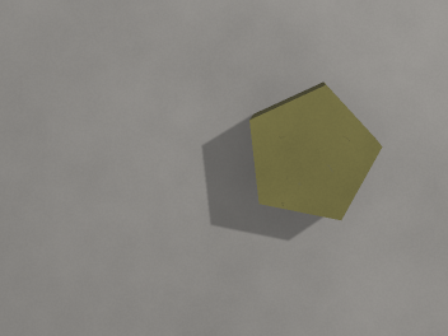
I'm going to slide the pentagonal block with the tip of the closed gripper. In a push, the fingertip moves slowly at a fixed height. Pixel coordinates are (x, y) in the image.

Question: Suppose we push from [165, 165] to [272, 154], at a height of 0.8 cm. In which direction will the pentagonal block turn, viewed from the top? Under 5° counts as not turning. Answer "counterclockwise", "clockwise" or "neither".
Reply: neither

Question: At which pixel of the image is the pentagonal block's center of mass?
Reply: [311, 150]

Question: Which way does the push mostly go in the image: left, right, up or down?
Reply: right
